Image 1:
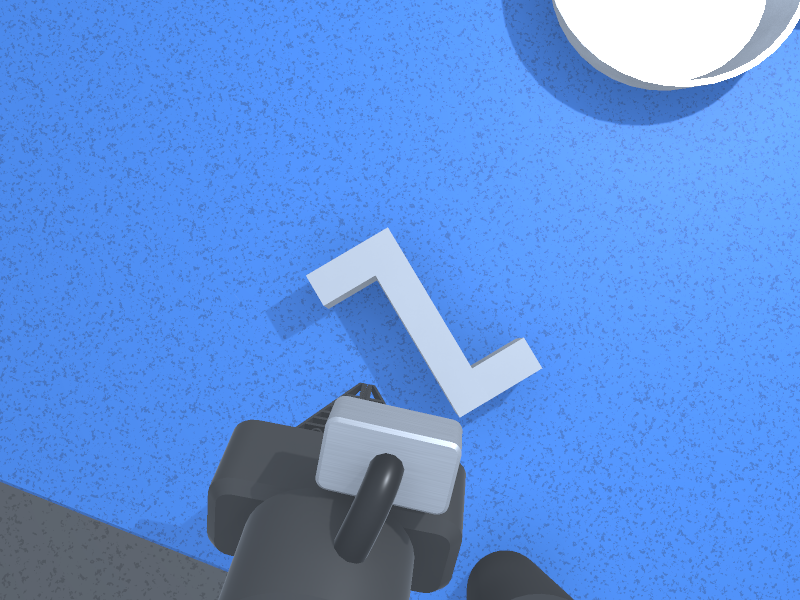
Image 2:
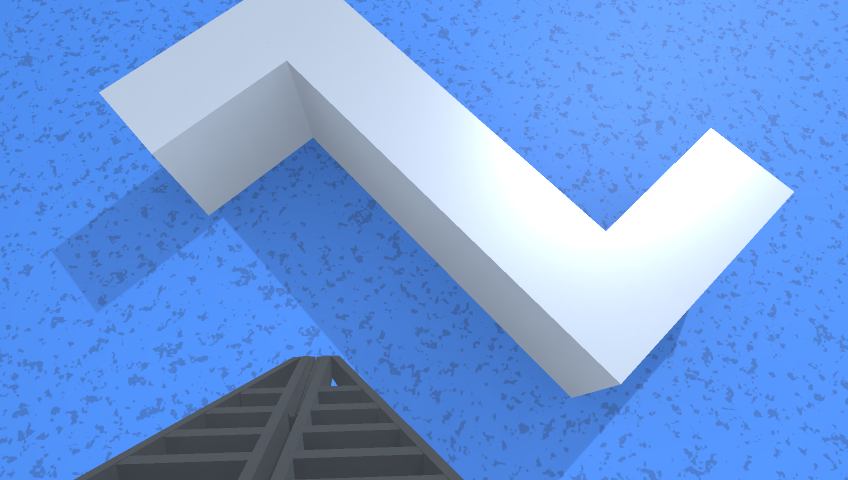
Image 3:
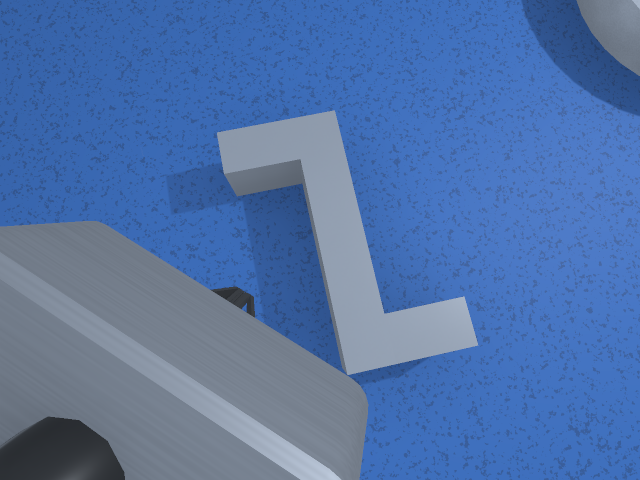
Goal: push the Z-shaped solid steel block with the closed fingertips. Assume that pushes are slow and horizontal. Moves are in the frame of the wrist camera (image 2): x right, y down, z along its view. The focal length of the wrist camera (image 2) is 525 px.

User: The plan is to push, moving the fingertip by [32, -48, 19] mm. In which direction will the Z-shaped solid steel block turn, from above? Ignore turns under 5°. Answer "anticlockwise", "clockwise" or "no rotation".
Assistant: anticlockwise

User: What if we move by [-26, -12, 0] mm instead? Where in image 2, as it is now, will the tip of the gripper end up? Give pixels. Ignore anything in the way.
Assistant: [179, 303]

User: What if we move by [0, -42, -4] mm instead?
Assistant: [312, 136]
